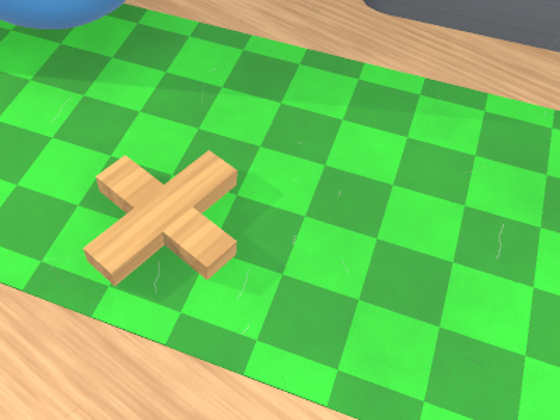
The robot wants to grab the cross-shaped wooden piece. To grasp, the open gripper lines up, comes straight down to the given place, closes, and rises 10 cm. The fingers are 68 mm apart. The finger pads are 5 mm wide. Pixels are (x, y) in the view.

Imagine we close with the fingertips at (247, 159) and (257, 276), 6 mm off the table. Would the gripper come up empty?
Yes.
